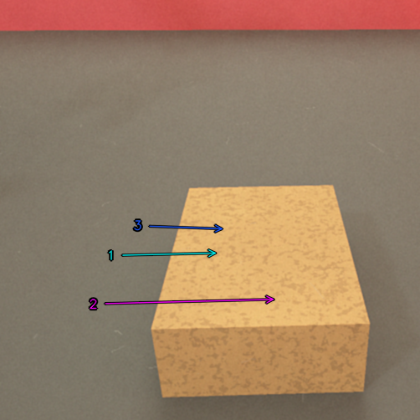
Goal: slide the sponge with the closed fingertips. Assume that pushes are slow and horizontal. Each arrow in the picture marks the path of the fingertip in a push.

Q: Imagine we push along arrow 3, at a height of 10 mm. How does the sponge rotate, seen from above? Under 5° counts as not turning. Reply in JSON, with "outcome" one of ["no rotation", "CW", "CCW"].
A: {"outcome": "CW"}

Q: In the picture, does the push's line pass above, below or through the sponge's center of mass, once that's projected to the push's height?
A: Above it

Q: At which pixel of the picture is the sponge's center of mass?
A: (262, 273)

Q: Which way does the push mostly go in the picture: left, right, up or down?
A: right

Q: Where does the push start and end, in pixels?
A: From (149, 226) to (221, 228)
